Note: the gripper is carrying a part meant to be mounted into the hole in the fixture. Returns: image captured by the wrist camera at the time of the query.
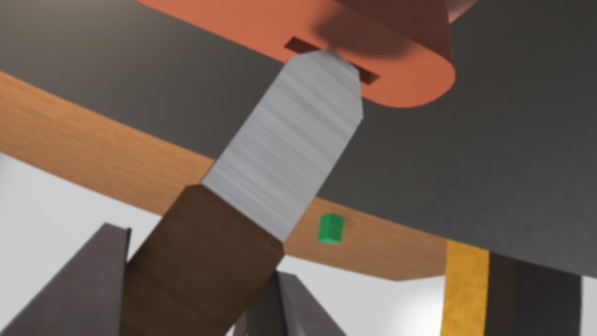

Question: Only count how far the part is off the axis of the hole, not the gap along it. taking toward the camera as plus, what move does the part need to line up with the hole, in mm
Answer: -3.2 mm
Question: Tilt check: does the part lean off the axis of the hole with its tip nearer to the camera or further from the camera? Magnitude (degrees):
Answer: nearer, 5.7 deg
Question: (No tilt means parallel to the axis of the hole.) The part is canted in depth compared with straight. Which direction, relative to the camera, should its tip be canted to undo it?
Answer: Away from the camera
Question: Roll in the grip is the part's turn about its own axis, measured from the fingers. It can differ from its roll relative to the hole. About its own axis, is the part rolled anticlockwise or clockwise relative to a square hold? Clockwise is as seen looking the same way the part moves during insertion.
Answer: anticlockwise
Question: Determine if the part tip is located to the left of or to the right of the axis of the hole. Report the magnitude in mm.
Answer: right, 2.3 mm
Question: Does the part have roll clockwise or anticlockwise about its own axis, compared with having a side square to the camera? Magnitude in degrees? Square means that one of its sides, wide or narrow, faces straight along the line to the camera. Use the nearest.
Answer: clockwise, 17.0 deg
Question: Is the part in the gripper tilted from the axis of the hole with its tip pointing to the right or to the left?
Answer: right
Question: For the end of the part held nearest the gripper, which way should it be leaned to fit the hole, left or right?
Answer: right
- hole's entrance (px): (333, 62)
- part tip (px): (344, 59)
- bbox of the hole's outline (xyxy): [282, 36, 381, 85]
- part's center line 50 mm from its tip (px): (210, 256)
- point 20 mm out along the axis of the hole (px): (325, 141)
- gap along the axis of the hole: 1.5 mm
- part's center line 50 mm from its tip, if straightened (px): (314, 295)
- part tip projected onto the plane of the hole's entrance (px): (344, 54)
